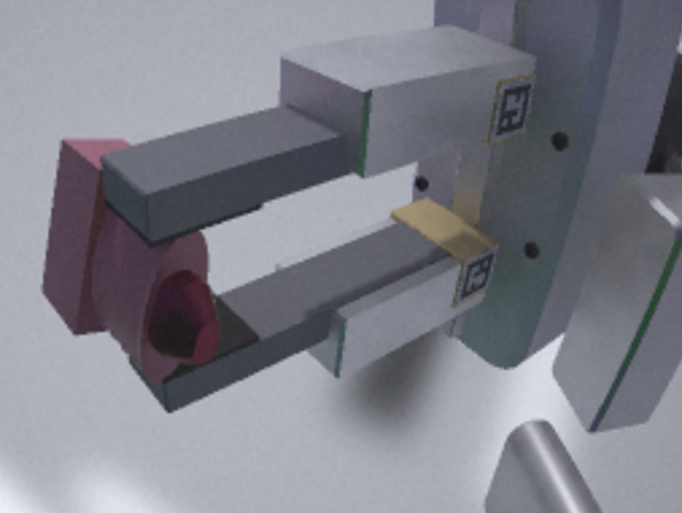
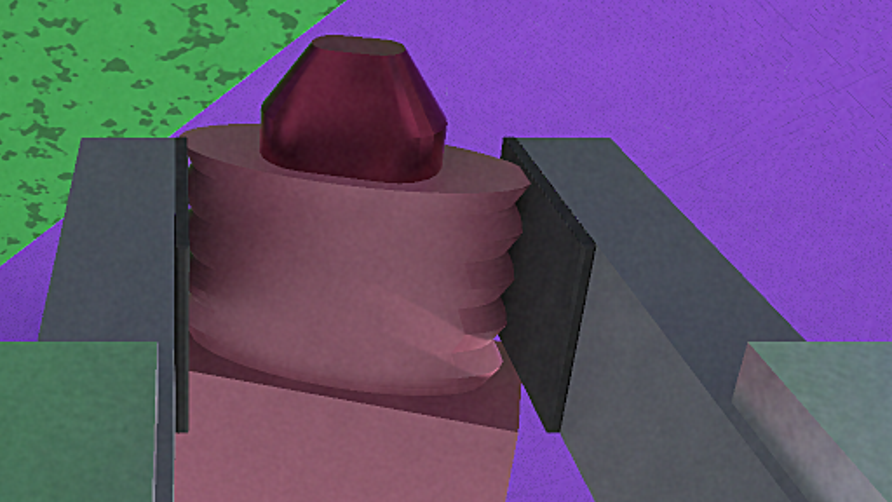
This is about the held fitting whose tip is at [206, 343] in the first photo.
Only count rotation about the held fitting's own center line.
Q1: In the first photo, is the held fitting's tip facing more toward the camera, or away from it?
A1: Toward
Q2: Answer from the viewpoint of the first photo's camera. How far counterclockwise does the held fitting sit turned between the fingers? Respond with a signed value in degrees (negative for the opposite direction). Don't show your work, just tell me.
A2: -18
